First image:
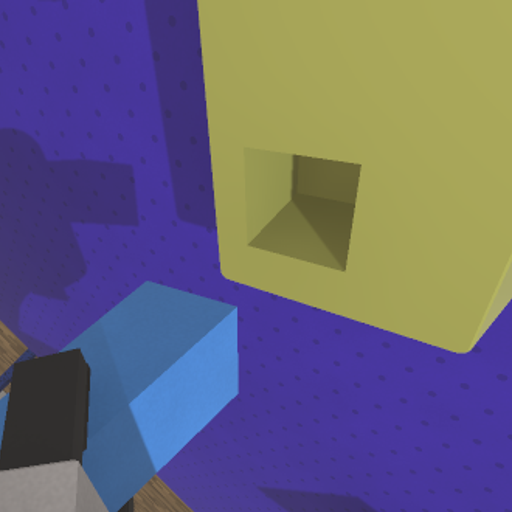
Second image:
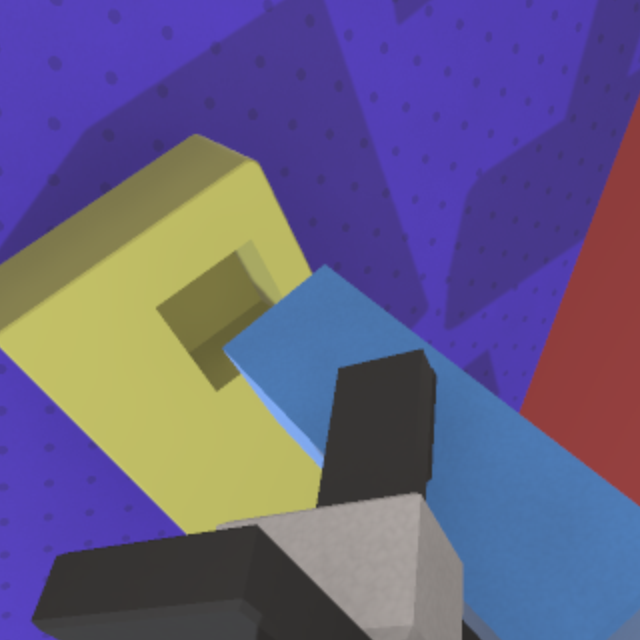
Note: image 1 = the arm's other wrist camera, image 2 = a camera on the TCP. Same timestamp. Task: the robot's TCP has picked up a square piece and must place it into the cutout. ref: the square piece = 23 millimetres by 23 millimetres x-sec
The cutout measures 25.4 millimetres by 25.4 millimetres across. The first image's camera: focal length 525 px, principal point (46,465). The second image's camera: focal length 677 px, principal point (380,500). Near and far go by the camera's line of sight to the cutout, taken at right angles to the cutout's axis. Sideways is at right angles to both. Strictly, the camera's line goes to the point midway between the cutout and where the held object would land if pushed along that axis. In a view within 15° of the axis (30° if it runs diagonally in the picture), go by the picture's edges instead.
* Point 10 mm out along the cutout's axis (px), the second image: (252,335)
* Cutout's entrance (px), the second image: (233,319)
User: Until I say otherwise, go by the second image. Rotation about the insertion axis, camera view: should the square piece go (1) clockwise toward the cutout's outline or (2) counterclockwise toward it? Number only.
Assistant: 1
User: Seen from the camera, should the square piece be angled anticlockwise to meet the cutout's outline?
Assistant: No
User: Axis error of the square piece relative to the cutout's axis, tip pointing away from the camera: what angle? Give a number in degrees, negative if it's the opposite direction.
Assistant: -8
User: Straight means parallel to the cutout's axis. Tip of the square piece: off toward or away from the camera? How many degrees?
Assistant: Toward, 8°
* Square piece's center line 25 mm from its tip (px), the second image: (376,419)
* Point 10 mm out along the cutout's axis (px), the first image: (268,239)
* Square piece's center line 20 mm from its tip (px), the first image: (136,387)
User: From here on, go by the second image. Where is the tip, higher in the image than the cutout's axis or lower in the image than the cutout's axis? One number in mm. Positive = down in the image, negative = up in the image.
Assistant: -4
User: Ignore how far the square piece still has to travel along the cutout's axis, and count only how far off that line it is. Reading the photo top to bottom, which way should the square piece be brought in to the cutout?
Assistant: Toward the bottom
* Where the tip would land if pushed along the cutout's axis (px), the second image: (223,287)
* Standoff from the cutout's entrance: 34 mm
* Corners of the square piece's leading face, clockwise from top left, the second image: (226,345), (319,269), (357,346), (277,413)
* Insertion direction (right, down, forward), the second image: [-0.55, -0.53, 0.65]
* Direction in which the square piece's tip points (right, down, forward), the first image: [0.72, -0.64, 0.29]
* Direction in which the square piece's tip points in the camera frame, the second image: [-0.59, -0.61, 0.53]
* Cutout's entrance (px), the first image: (295,210)
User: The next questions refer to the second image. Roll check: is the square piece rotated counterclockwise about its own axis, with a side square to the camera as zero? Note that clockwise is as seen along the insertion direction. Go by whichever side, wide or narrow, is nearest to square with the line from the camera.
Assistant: No
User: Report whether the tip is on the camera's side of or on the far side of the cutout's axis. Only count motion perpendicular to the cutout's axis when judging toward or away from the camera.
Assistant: Camera's side
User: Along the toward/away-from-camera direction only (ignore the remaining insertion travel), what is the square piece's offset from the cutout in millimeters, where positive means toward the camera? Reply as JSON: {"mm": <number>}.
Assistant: {"mm": 7}
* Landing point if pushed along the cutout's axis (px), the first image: (286,237)
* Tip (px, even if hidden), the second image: (297,346)
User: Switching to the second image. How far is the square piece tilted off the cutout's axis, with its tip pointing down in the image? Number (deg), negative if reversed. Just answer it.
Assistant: -3
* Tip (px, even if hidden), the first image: (195,335)
